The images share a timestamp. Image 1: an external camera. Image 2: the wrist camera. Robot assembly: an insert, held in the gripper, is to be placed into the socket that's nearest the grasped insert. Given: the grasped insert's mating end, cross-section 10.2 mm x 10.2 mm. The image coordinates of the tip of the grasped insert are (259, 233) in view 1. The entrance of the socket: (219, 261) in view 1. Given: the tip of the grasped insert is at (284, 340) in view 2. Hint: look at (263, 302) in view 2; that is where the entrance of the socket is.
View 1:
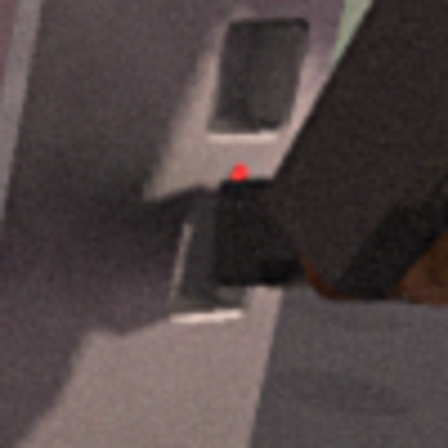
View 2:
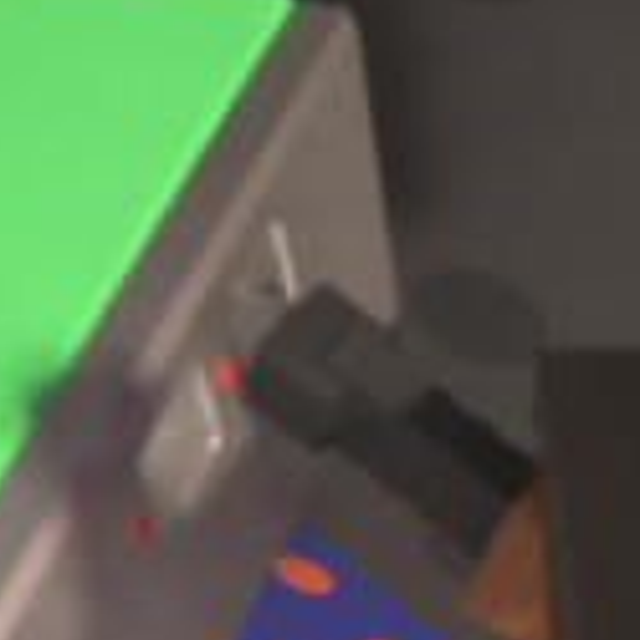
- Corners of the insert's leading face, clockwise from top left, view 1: (217, 180), (304, 184), (301, 285), (213, 283)
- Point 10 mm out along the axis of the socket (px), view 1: (294, 293)
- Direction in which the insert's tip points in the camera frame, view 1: [-0.41, -0.07, 0.91]
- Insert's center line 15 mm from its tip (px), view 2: (410, 438)
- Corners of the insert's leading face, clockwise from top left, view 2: (254, 343), (324, 279), (310, 337), (244, 399)
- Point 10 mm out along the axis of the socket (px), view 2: (361, 323)
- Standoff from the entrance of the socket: 3.9 mm
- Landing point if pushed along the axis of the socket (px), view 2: (245, 331)
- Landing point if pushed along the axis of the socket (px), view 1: (229, 221)
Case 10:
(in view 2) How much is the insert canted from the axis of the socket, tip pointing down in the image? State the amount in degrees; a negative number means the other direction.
-24
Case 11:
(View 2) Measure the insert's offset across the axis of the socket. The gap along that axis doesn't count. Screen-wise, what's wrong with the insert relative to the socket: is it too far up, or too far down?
It's too far down on the screen.
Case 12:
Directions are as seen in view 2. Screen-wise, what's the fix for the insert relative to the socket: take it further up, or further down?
Take it further up on the screen.
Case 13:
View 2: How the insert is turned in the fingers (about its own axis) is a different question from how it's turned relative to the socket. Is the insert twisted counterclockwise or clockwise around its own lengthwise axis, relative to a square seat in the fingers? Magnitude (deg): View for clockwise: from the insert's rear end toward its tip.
14° counterclockwise
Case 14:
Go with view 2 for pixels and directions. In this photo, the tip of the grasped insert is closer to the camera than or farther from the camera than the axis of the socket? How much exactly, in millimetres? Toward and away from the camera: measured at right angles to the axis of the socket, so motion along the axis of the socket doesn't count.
2.7 mm closer
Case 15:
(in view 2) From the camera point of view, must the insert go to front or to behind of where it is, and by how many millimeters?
To behind, 2.7 mm
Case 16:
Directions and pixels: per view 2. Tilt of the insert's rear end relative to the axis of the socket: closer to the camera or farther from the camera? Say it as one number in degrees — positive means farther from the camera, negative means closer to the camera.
+3
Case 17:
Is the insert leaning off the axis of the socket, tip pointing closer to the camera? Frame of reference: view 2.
Yes
